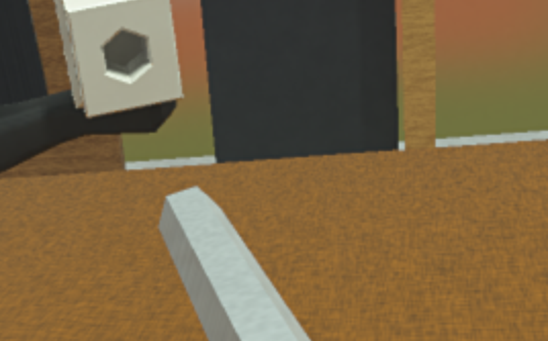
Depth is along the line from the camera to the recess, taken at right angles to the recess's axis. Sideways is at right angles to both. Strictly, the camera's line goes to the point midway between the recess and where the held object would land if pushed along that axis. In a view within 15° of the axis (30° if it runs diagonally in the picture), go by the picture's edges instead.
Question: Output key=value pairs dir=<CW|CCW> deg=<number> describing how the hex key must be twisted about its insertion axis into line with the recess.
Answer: dir=CCW deg=23

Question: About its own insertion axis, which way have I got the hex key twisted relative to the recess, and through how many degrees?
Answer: Clockwise, through 23 degrees.

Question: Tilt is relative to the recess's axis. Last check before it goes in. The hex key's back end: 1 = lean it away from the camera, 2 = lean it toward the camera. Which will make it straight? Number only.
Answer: 1

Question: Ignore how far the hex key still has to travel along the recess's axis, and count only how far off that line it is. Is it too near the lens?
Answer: No

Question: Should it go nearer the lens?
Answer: Yes
